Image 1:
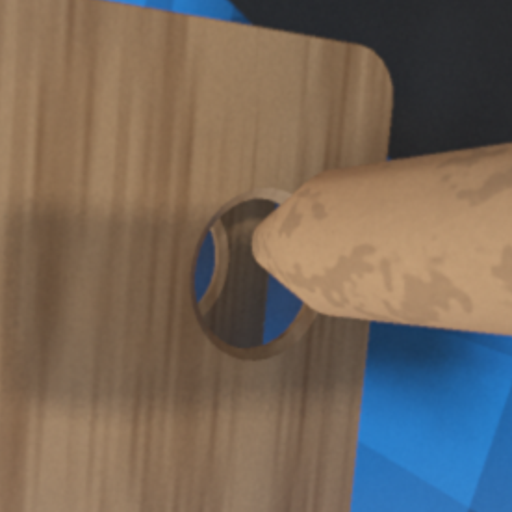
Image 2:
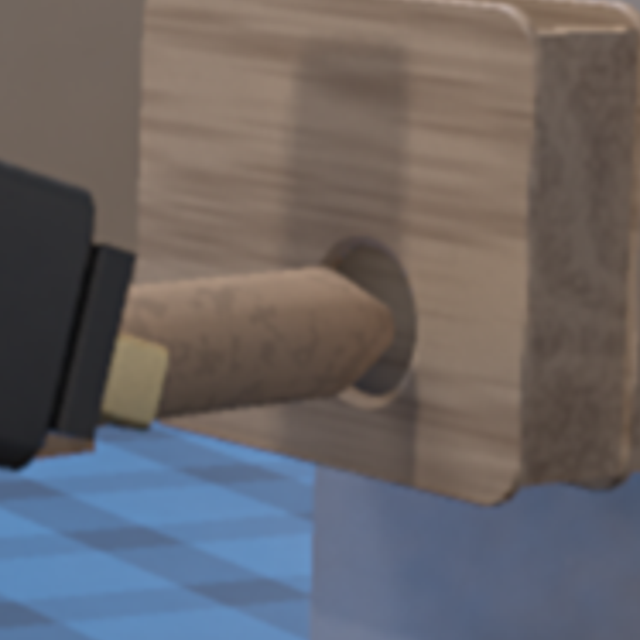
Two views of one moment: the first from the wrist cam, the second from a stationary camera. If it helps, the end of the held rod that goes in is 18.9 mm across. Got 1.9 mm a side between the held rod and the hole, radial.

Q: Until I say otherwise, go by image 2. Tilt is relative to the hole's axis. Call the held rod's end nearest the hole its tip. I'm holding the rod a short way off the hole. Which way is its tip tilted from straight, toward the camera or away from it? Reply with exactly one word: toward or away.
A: away
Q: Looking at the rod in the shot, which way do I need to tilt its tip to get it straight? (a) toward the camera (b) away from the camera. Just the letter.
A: a
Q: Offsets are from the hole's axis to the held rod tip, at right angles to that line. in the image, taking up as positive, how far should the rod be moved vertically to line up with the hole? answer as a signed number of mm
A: +0.9 mm
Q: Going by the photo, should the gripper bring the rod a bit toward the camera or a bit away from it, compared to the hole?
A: A bit away from the camera, 4.7 mm.
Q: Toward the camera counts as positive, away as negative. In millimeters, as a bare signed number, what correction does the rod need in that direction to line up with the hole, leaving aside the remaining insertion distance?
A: -4.7
